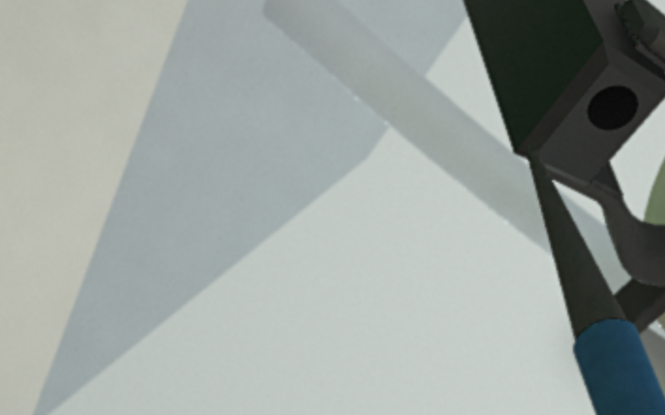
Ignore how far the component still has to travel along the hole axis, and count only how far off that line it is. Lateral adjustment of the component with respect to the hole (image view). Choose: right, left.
Right

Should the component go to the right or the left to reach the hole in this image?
The right

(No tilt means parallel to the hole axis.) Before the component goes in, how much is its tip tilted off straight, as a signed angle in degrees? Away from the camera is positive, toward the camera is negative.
-2°

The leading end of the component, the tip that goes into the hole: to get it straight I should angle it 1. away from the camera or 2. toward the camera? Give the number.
1
